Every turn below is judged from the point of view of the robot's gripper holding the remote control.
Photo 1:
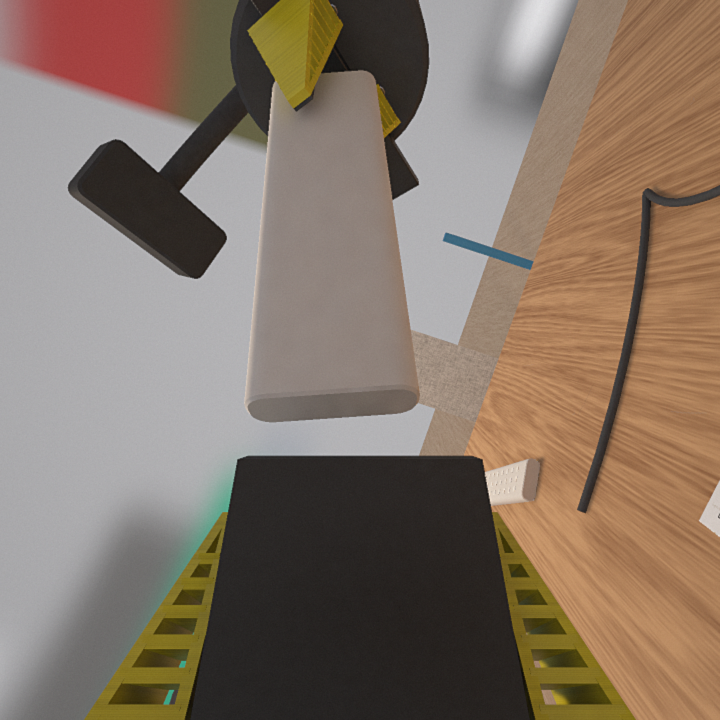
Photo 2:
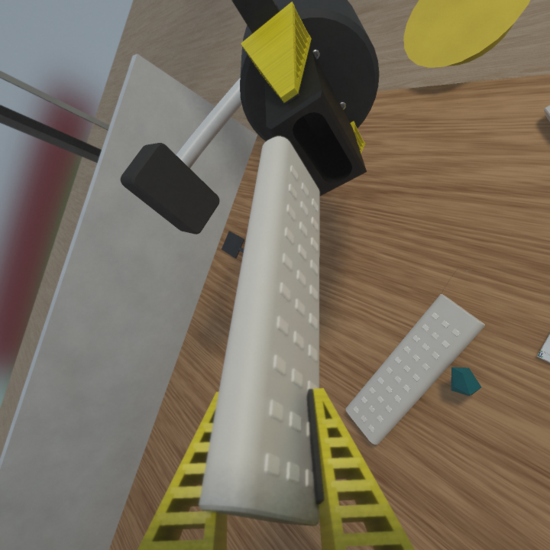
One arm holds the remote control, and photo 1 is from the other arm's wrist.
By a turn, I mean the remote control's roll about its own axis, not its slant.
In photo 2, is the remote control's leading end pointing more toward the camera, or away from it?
Away

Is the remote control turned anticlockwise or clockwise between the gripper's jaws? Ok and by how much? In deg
Anticlockwise, 31 degrees
